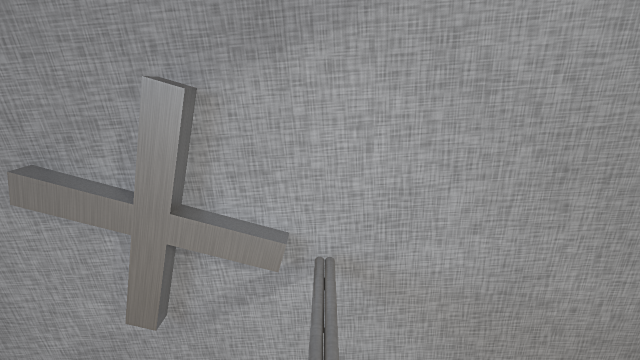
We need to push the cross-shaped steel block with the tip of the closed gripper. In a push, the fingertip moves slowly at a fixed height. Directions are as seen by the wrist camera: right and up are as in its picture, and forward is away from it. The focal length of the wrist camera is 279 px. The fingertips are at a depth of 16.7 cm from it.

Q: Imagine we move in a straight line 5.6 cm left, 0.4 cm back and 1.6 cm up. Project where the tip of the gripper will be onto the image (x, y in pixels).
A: (229, 239)

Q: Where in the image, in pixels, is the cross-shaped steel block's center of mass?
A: (157, 219)

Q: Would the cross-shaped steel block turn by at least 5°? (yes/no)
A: no

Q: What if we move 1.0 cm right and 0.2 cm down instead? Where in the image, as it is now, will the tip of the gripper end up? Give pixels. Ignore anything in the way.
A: (342, 266)

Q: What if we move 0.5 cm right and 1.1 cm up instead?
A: (332, 245)
